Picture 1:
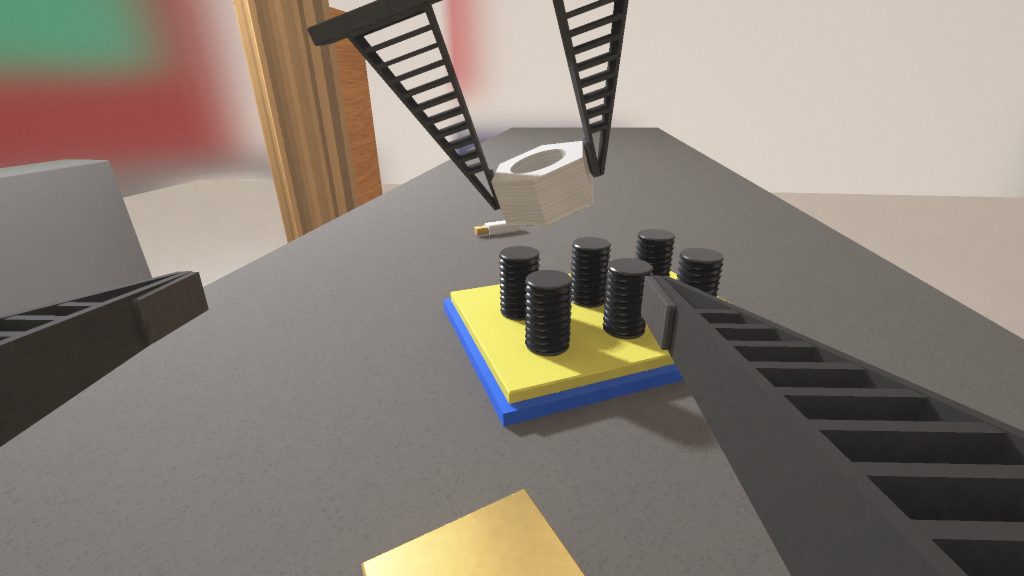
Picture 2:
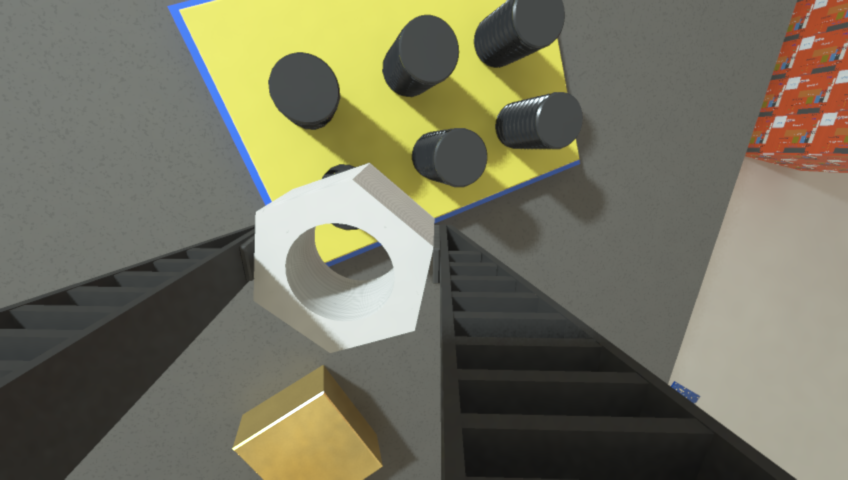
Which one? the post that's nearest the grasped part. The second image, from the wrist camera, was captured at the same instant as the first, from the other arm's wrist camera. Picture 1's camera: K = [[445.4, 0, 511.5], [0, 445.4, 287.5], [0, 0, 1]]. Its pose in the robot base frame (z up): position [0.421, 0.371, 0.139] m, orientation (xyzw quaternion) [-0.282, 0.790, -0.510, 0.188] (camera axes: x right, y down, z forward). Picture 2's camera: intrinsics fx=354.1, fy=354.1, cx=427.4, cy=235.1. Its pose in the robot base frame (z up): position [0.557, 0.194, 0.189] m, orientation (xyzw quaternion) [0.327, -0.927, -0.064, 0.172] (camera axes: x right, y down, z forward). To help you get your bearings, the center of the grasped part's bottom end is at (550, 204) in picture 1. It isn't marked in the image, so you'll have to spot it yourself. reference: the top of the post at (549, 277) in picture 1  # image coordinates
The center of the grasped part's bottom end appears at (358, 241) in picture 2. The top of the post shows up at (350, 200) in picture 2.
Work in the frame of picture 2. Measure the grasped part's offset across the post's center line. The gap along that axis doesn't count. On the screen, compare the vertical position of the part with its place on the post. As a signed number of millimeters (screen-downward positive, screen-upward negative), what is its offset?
+6.0 mm
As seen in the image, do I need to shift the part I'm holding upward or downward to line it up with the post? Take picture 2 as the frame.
upward
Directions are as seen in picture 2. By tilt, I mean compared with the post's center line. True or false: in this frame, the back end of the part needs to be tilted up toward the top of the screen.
True
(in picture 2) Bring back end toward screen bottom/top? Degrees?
Toward screen top, 7°
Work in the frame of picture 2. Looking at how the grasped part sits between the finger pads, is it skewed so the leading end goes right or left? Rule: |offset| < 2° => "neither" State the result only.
neither
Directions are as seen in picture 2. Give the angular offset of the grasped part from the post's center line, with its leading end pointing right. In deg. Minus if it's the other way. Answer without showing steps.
18
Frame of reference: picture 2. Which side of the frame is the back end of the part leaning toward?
Left
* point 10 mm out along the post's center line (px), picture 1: (549, 258)
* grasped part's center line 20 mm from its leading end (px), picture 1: (538, 161)
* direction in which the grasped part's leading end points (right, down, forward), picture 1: [0.31, 0.81, 0.50]
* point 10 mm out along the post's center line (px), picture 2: (353, 204)
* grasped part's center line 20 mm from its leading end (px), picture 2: (340, 274)
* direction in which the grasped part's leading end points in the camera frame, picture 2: [0.03, -0.36, 0.93]
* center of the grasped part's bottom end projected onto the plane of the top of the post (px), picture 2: (349, 216)
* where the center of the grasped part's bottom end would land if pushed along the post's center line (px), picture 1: (548, 282)
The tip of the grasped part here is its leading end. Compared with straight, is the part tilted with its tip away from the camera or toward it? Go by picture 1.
It's tilted with its tip away from the camera.
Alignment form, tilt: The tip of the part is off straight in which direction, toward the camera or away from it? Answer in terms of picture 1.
The tip is off straight by 9° away from the camera.
